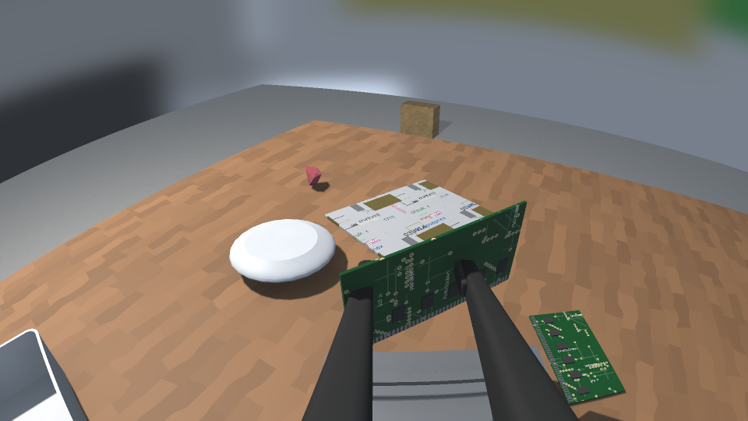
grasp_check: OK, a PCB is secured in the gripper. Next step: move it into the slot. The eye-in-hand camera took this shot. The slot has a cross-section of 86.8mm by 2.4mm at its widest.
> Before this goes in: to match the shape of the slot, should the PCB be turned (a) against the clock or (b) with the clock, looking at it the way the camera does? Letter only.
b
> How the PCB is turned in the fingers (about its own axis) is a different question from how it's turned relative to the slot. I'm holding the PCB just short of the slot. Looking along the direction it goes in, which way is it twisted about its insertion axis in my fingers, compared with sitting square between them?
Counterclockwise
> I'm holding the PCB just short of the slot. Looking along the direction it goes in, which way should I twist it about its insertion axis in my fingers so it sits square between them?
Clockwise
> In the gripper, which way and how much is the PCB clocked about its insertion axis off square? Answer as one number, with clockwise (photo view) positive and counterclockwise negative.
-27°
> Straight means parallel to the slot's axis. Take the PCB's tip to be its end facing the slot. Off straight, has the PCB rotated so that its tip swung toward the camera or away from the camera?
Away from the camera
